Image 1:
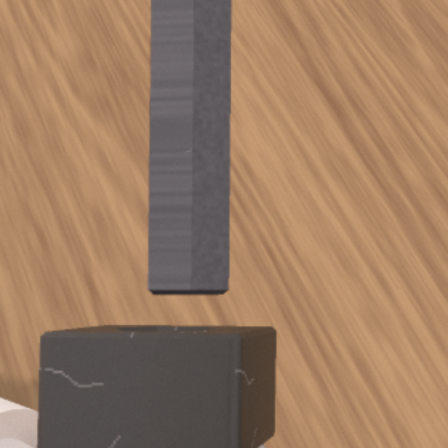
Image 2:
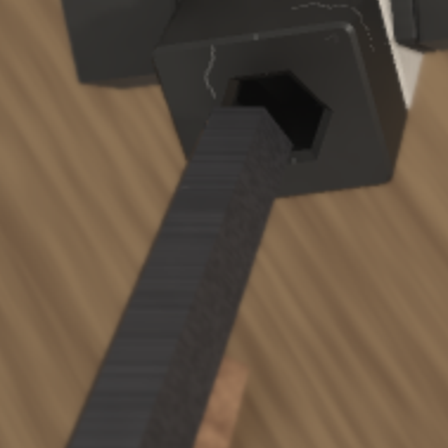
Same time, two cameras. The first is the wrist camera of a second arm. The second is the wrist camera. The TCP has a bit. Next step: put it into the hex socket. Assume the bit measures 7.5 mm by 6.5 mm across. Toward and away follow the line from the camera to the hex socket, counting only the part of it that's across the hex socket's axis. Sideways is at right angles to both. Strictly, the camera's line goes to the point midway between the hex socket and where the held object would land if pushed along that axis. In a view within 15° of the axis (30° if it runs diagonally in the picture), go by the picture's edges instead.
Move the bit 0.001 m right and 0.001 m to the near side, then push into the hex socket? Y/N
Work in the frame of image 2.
No. Twist the bit 10 degrees counterclockwise, as seen from its rear end. Then make that move, and guide it straight in.
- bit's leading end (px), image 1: [187, 294]
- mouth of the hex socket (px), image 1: [168, 328]
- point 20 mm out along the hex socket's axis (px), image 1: [173, 97]
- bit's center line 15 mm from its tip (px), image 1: [189, 121]
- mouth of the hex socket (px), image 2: [273, 119]
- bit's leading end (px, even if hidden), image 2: [244, 141]
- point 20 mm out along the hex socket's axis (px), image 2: [216, 267]
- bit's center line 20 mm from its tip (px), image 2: [186, 296]
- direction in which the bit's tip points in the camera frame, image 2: [0.01, -0.51, 0.86]
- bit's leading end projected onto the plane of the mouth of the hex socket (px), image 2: [252, 121]
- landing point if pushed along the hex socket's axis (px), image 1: [187, 329]
